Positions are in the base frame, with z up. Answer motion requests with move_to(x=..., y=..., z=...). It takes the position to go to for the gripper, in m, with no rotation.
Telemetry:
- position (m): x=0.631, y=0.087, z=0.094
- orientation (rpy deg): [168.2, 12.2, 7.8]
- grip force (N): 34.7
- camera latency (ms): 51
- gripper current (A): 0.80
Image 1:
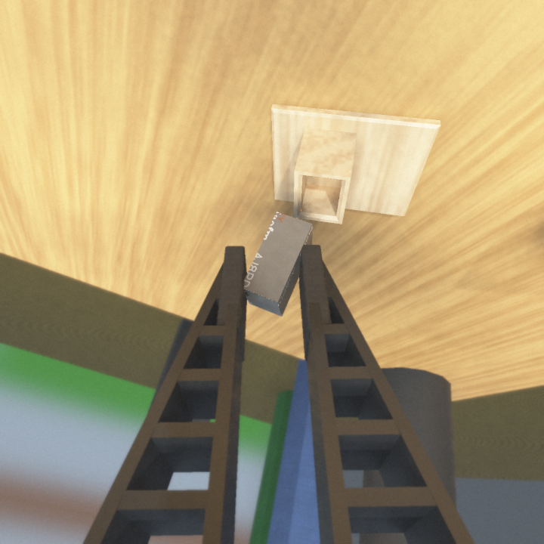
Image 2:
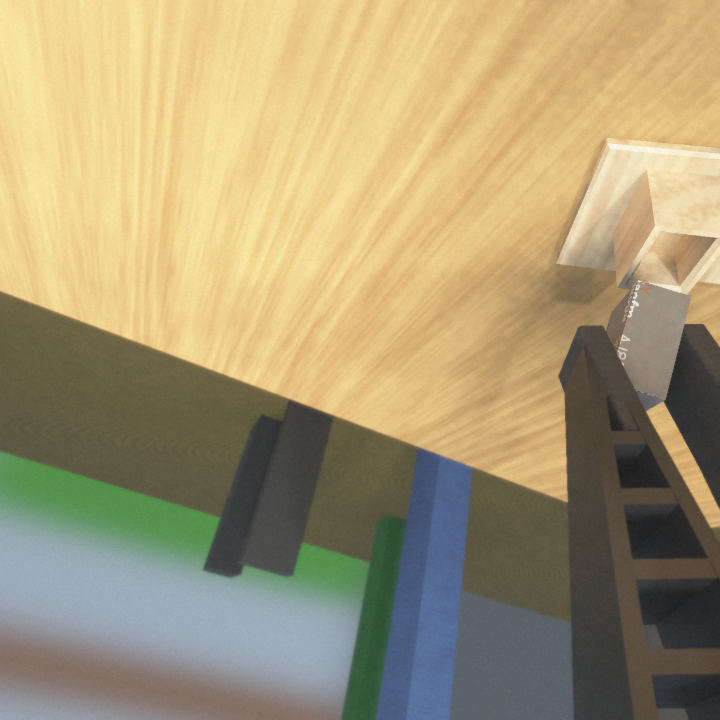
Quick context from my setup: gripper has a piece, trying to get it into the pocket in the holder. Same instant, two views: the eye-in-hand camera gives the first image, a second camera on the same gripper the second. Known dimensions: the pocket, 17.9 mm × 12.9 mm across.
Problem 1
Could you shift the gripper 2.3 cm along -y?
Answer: move_to(x=0.631, y=0.064, z=0.094)
